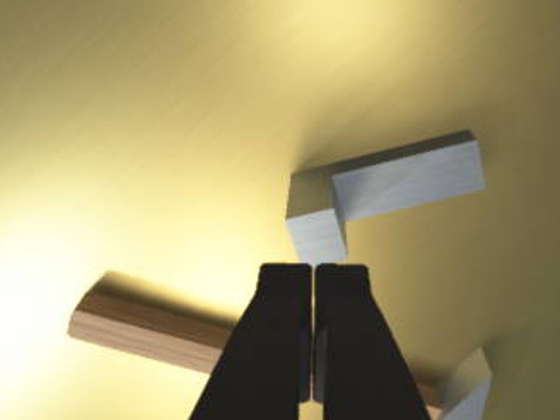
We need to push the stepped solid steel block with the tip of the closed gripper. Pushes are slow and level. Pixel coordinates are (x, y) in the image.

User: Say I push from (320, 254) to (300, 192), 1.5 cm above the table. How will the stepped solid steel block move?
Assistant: It slides, and turns clockwise by about 35° (seen from above).
